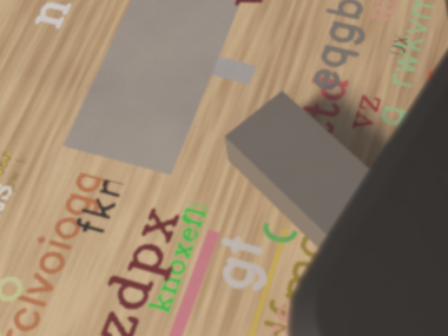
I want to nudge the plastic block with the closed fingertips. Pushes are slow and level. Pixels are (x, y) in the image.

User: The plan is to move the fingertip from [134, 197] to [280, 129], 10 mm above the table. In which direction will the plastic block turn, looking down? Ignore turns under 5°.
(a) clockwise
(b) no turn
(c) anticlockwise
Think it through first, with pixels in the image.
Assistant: In the image, it goes mostly right.
The center of mass is at [310, 178].
The push's line passes above the center of mass.
Pushing right, above the center of mass, turns it clockwise.
Answer: a
